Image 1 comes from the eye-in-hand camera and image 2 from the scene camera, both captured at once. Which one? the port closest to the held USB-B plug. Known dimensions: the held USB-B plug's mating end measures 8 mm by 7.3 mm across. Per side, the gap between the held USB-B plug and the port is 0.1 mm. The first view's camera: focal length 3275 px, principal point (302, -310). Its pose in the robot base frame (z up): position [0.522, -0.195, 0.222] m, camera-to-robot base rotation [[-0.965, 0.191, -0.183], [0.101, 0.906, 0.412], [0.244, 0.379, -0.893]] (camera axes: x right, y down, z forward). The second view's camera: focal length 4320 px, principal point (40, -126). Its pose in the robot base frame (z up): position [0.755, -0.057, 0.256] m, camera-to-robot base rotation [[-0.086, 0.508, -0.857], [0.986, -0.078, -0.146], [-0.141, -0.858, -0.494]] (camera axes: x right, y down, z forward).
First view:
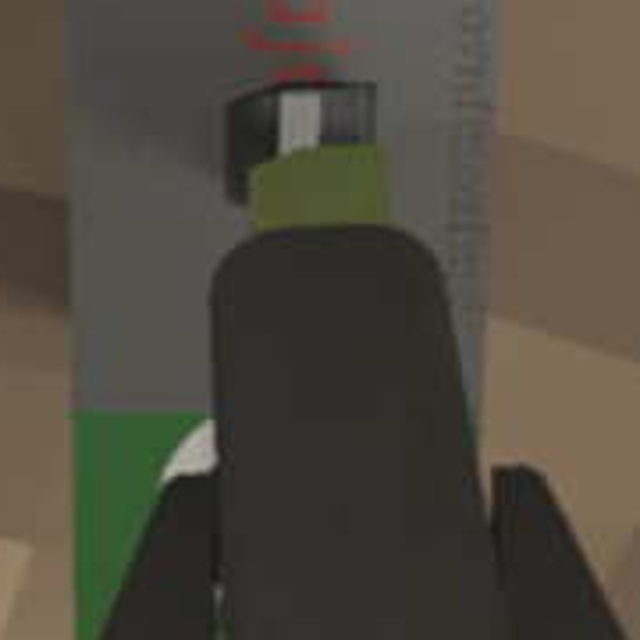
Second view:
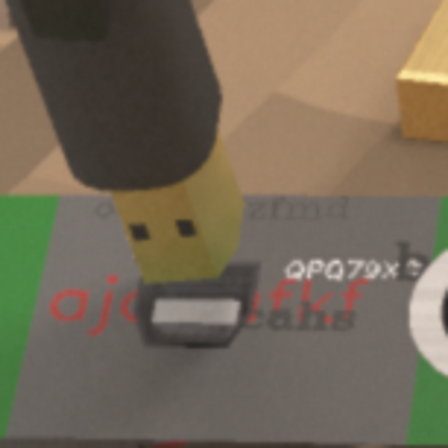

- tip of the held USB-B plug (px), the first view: (316, 211)
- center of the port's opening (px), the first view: (299, 152)
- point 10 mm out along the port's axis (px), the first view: (304, 248)
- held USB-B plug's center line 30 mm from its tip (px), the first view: (348, 505)
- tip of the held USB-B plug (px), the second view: (187, 246)
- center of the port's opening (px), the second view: (194, 304)
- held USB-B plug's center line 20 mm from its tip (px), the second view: (119, 55)
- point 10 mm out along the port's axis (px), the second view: (172, 215)
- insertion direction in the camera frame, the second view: [0.18, 0.72, 0.67]
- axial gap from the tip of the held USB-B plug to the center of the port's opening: 5.7 mm
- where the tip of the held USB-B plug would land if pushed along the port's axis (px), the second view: (200, 296)
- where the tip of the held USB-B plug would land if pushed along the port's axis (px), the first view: (313, 157)
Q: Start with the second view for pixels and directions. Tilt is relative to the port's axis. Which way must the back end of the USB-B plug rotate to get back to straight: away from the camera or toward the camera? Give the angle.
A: Toward the camera, 3°
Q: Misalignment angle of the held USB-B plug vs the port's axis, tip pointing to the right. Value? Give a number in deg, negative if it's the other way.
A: +5
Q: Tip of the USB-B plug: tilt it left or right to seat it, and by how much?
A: Left by 5°
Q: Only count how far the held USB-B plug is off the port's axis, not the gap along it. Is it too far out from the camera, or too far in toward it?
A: Too far out from the camera, 0.6 mm.
